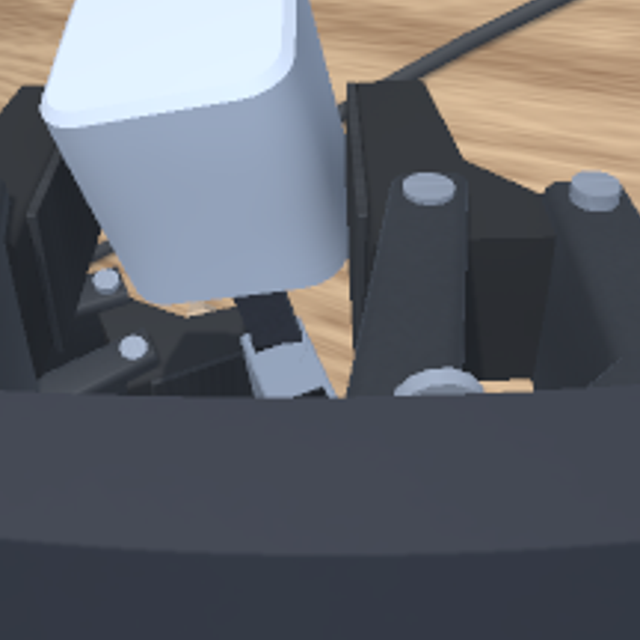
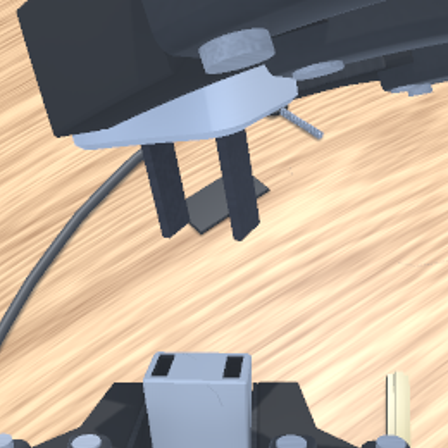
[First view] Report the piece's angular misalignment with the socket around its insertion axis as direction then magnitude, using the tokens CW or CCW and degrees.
CW 21.2

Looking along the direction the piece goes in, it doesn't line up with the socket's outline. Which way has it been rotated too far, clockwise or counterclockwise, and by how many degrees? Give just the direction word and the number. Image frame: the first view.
clockwise 21.2

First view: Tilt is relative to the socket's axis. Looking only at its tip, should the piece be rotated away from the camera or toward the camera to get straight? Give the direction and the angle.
Away from the camera, 5.5°

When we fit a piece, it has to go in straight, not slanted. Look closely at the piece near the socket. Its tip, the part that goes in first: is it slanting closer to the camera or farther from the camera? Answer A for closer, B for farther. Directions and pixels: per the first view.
A

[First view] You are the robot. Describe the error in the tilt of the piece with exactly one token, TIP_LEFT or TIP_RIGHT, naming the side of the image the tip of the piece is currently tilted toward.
TIP_RIGHT

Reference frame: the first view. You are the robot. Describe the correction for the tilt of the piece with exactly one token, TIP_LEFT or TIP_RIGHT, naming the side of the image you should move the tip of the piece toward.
TIP_LEFT

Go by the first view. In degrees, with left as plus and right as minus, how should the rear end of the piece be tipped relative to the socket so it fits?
-8.3°

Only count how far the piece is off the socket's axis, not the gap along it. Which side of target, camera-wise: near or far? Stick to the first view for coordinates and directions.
Near.

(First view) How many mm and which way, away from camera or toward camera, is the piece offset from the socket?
3.7 mm toward the camera.
